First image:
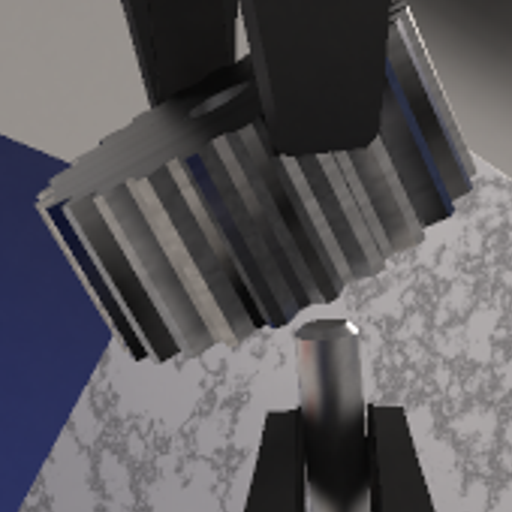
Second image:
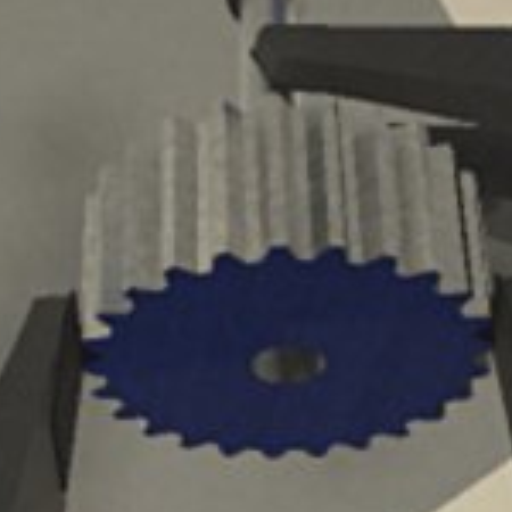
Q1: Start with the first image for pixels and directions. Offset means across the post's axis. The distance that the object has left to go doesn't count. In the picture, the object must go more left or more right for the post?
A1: More right

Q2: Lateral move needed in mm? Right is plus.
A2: 2.9 mm

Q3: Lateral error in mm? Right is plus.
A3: -2.9 mm

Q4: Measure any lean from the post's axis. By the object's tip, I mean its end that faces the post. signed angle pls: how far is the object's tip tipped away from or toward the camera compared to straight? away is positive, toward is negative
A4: +8°

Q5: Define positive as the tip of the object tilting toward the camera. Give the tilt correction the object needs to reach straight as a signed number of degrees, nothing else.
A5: 8

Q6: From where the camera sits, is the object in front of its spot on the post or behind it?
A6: in front

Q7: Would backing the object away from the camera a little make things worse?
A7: No

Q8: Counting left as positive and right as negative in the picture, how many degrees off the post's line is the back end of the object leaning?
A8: 21°

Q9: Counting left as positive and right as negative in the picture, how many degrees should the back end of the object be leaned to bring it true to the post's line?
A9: -21°

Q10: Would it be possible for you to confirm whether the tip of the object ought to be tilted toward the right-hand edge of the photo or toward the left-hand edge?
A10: It ought to be tilted toward the left-hand edge.
